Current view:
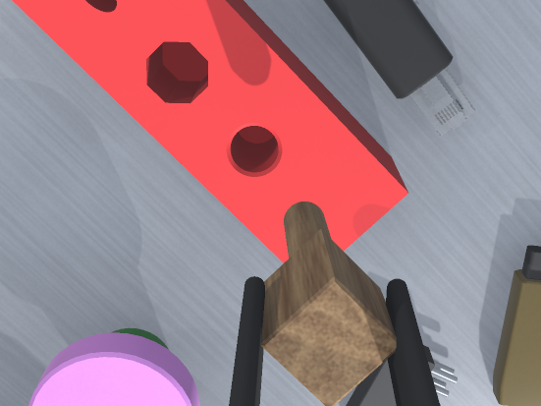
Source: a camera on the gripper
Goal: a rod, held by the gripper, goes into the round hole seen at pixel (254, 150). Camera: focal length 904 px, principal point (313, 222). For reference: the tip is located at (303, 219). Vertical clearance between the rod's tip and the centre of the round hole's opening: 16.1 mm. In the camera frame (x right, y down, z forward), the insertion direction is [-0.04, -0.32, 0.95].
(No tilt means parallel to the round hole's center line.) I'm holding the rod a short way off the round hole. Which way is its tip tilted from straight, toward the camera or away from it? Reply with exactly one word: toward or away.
away

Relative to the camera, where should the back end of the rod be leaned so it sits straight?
Away from the camera

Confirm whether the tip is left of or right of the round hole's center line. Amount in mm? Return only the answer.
Right, 11.6 mm

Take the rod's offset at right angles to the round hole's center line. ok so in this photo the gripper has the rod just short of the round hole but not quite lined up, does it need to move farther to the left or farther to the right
farther to the left

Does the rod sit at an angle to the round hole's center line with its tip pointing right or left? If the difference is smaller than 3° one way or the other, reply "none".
none

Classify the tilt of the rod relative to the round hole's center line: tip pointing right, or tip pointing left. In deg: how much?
Left, 1.9°

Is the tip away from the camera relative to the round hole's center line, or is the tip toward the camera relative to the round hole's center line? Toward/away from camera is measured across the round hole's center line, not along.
Away

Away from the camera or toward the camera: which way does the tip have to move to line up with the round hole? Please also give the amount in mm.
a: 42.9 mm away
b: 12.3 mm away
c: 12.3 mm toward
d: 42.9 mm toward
c
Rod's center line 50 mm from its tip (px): (321, 295)
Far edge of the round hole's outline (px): (254, 173)
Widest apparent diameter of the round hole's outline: 48 px
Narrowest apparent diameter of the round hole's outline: 47 px
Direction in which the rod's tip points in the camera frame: [-0.07, -0.27, 0.96]
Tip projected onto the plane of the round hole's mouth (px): (302, 199)
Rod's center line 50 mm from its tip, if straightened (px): (311, 309)
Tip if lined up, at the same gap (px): (252, 167)
